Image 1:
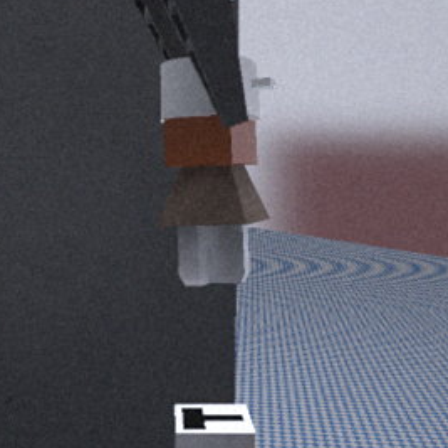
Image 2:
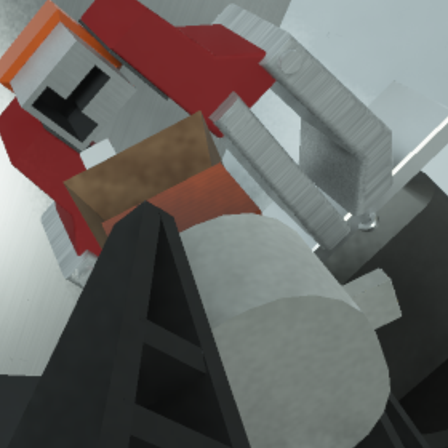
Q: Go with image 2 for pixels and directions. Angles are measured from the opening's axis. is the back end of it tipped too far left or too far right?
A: left
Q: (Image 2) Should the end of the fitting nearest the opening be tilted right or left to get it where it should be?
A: left
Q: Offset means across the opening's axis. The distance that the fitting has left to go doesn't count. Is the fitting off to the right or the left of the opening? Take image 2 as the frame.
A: It's off to the right.
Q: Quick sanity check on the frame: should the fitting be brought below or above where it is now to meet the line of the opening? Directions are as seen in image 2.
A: Below
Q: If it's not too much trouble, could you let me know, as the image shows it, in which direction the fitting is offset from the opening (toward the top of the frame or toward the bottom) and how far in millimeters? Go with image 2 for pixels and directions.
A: Toward the top of the frame, 0.8 mm
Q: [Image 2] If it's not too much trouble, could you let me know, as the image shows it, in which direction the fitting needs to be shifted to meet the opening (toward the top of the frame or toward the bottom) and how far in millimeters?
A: Toward the bottom of the frame, 0.8 mm
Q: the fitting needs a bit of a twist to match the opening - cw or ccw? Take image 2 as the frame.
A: ccw
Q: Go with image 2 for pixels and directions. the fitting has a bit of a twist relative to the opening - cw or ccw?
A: cw
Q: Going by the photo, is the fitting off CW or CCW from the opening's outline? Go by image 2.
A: It's off 22.3° CW.
